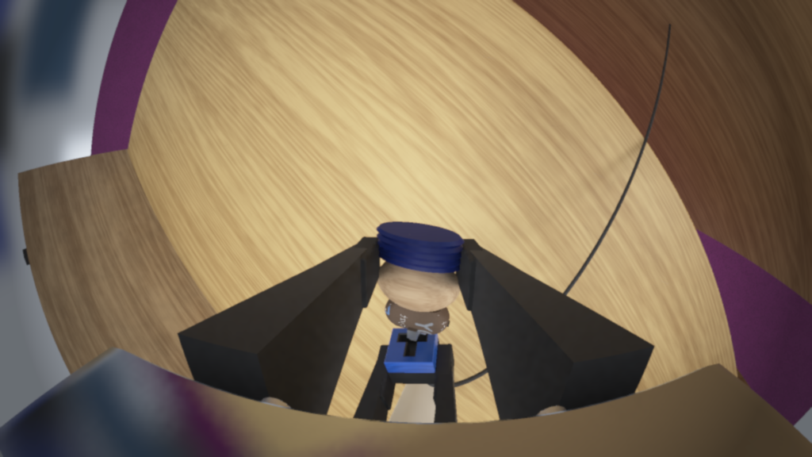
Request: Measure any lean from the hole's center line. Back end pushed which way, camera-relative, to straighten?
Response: Away from the camera.

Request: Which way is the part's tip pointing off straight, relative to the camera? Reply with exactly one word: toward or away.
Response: away

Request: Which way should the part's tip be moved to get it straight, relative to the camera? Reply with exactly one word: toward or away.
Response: toward

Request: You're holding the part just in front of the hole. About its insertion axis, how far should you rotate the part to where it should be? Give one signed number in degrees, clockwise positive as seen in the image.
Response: -11.3°

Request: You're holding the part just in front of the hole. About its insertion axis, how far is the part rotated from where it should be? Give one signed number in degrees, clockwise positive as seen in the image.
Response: +11.3°

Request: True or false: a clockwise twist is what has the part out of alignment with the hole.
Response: True

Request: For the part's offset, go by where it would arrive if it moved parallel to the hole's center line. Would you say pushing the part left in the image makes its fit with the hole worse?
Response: No

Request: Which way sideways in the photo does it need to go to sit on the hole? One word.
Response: left

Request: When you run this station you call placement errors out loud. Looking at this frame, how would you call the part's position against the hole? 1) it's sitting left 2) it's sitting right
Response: 2

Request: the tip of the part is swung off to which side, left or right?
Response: left

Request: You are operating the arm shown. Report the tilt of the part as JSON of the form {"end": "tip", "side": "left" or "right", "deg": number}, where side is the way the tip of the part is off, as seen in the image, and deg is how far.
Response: {"end": "tip", "side": "left", "deg": 10.2}
